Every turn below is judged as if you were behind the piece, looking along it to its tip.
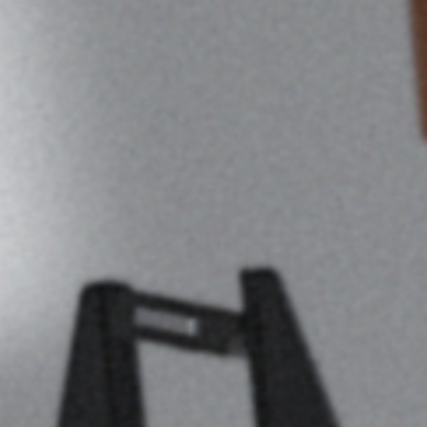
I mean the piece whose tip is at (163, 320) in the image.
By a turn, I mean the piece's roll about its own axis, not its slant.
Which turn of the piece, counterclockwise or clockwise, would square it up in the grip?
clockwise
